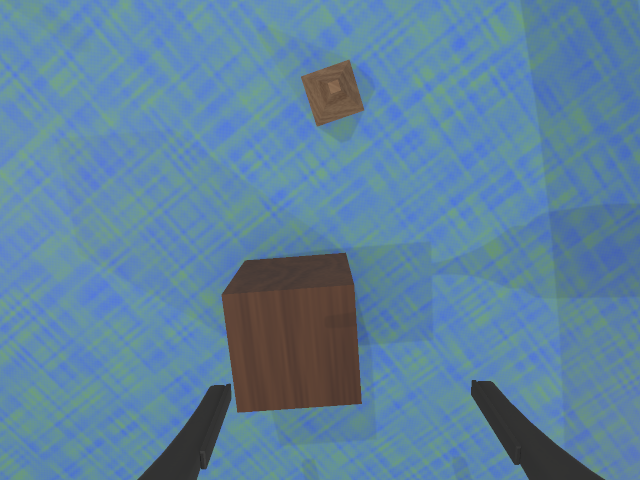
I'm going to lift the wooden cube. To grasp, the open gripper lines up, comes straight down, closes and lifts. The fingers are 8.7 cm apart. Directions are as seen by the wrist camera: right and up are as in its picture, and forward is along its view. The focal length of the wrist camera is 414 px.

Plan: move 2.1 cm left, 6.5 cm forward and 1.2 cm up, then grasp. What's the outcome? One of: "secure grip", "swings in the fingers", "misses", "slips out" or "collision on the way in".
secure grip

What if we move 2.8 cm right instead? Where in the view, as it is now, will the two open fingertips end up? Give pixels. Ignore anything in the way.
(308, 390) and (548, 386)

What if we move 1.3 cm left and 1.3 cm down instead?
(196, 427) and (435, 423)
